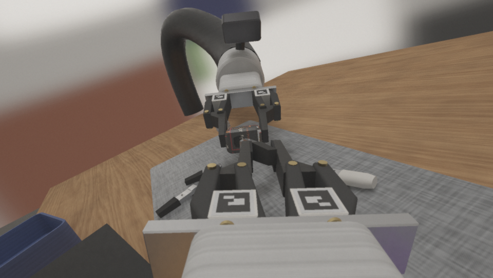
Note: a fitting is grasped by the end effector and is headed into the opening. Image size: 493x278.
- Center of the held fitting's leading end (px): [243, 145]
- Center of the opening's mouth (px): [238, 141]

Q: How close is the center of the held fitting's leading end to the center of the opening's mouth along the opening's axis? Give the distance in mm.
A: Can't tell exactly from nearly end-on: probably 9 to 30 mm. A look from the side would help.
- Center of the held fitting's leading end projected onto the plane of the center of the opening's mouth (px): [243, 140]

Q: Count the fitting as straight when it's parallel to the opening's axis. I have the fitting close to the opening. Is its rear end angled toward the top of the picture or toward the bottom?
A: Top

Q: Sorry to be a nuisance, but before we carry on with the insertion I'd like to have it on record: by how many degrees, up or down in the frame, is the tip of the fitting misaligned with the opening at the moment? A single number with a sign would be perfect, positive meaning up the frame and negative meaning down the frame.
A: -2.7°

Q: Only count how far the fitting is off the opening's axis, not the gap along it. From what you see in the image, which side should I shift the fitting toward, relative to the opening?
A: The left

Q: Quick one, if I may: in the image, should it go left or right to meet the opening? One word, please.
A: left

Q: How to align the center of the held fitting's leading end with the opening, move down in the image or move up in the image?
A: Down
